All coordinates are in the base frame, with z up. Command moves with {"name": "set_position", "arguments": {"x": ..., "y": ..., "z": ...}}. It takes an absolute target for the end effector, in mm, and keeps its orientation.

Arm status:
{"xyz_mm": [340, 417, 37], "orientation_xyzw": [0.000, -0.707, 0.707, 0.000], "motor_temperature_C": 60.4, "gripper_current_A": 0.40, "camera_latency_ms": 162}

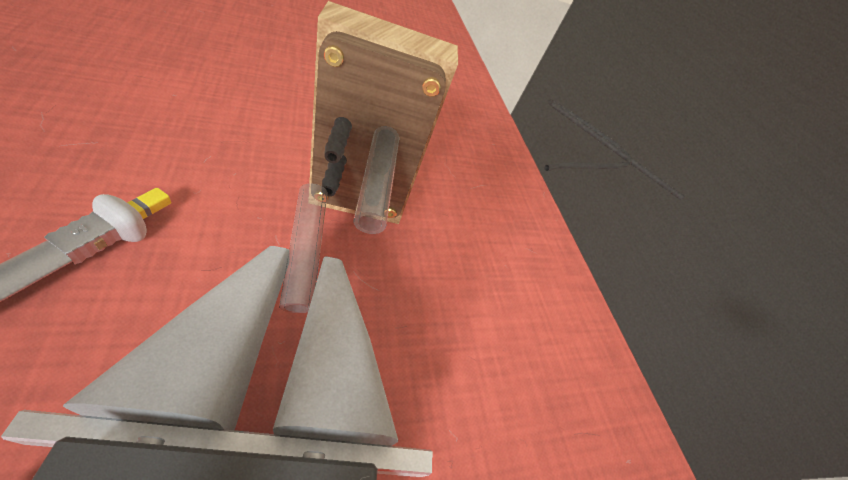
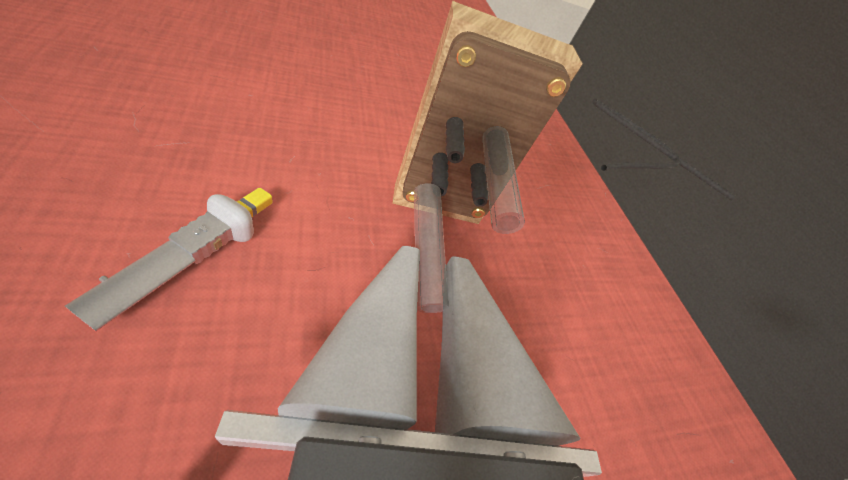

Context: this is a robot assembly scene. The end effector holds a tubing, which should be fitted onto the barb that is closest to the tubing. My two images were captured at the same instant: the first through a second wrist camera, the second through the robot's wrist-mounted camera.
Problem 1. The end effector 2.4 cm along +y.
{"name": "set_position", "arguments": {"x": 340, "y": 441, "z": 37}}
